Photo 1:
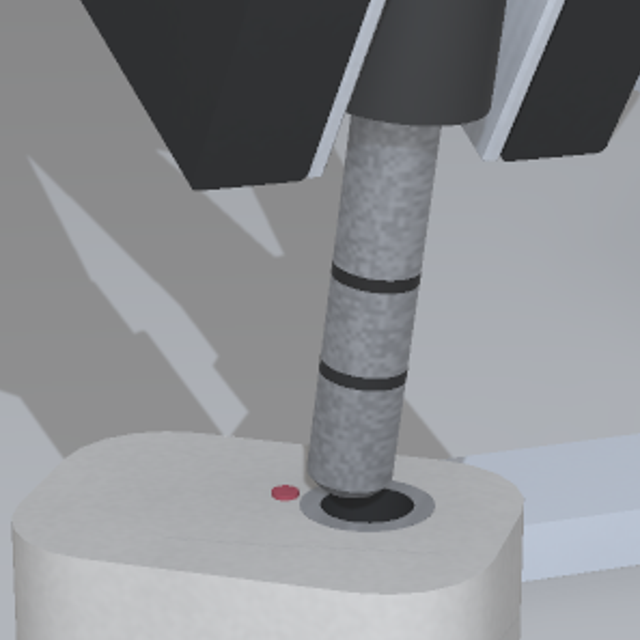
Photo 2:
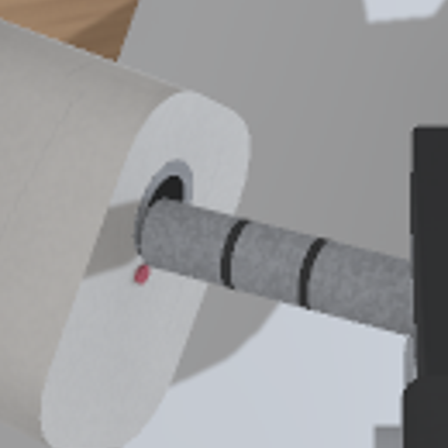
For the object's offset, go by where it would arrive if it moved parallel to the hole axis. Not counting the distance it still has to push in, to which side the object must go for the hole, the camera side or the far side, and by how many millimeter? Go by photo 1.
To the camera side, 2.8 mm.
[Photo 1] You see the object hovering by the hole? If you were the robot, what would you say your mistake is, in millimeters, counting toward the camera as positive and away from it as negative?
-2.8 mm
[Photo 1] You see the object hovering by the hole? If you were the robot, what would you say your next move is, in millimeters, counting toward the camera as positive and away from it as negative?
+2.8 mm
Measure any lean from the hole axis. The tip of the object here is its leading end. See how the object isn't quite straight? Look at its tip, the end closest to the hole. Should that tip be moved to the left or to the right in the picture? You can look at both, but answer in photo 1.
Right
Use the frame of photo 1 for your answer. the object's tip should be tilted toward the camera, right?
yes
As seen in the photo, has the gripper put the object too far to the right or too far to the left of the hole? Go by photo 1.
It has put it too far to the left.
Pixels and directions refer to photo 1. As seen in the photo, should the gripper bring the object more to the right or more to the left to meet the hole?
It should bring it more to the right.
